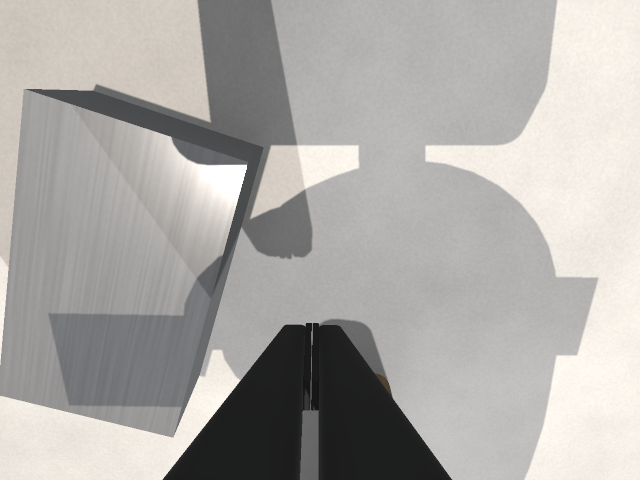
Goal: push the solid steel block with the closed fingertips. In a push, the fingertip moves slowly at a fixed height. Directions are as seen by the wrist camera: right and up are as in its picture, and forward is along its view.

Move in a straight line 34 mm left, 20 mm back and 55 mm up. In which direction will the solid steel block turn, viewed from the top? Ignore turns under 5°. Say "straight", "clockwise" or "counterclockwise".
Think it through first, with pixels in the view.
The push goes from (312, 336) to (152, 103).
In the view, it goes mostly up.
The center of mass is at (134, 268).
The push's line passes right of the center of mass.
Pushing up, right of the center of mass, turns it counterclockwise.
Answer: counterclockwise
